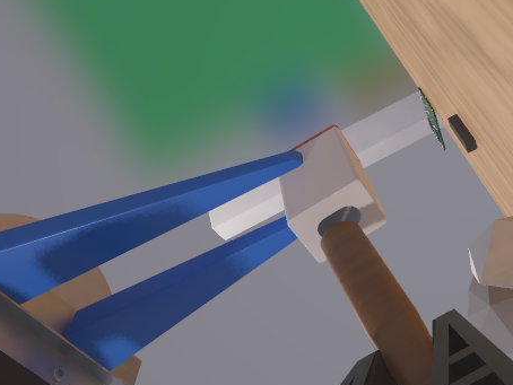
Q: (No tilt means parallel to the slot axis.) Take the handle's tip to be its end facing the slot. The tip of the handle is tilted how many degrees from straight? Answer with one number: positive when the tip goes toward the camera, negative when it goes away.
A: -4.5°
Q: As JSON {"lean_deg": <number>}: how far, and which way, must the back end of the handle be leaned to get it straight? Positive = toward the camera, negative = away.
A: {"lean_deg": -4.5}
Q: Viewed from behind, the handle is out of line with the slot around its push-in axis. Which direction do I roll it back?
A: Counterclockwise
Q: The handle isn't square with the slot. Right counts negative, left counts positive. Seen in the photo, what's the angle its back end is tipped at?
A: -6.8°
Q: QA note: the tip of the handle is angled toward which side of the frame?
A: Left
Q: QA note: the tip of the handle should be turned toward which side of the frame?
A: Right
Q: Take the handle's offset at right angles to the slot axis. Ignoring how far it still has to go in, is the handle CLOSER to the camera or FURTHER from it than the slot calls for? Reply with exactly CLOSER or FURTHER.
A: FURTHER
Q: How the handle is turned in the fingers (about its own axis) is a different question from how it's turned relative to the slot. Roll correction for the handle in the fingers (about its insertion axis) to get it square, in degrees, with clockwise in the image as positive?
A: -6.1°
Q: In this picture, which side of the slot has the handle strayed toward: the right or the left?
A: It has strayed toward the left.
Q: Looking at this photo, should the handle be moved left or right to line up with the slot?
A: It should be moved right.
